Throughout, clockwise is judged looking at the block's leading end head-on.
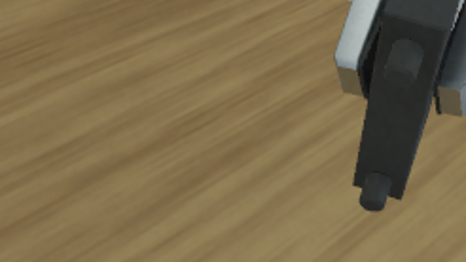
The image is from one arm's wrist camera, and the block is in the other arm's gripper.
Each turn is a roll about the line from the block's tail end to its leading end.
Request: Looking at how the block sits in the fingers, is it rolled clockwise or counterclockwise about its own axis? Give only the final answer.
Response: Clockwise
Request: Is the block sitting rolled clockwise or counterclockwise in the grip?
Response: Clockwise
